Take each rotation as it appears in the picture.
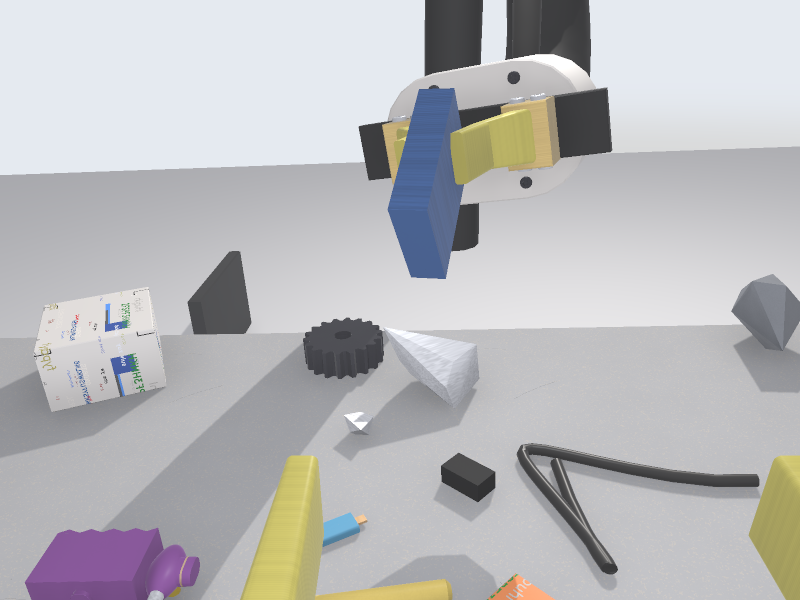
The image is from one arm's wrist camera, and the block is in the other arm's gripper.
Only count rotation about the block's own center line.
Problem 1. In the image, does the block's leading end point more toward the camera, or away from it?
Toward

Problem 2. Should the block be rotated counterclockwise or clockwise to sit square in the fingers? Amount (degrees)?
10° counterclockwise

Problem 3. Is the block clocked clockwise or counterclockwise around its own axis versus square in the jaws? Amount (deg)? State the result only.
10° clockwise
